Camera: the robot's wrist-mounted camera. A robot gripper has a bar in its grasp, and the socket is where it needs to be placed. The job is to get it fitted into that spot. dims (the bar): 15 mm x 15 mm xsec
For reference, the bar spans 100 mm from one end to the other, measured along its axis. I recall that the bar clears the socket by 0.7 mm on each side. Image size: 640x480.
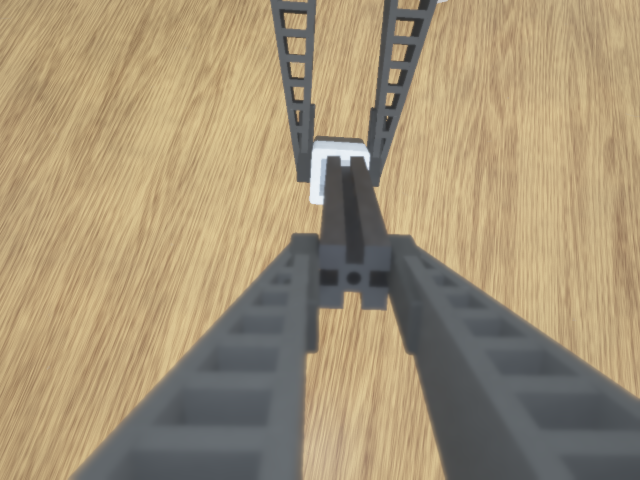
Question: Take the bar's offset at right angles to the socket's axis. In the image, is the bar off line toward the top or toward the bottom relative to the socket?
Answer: Toward the top
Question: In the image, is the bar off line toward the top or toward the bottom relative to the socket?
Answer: Toward the top
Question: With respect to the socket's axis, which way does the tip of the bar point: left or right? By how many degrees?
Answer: right, 1°
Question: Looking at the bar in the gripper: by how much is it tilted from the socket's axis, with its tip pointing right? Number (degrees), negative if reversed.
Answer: 1
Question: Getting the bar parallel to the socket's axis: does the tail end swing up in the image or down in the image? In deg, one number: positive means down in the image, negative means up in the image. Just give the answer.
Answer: 0
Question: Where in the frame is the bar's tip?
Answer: (344, 174)
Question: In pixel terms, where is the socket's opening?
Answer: (339, 178)
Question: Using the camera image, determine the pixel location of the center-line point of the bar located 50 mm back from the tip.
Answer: (347, 209)
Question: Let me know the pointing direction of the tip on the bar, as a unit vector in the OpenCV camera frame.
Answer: [0.03, -0.35, 0.93]
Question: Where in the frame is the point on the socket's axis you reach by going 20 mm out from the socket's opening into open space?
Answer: (340, 190)
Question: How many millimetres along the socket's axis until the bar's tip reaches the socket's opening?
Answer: Can't tell exactly when looking along the axis: roughly 6 to 28 mm. A look from the side would settle it.
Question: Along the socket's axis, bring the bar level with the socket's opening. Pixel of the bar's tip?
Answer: (343, 168)
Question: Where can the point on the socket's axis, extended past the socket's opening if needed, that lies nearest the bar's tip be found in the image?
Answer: (339, 184)
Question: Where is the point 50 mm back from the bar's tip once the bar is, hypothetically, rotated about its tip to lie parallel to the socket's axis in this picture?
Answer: (350, 210)
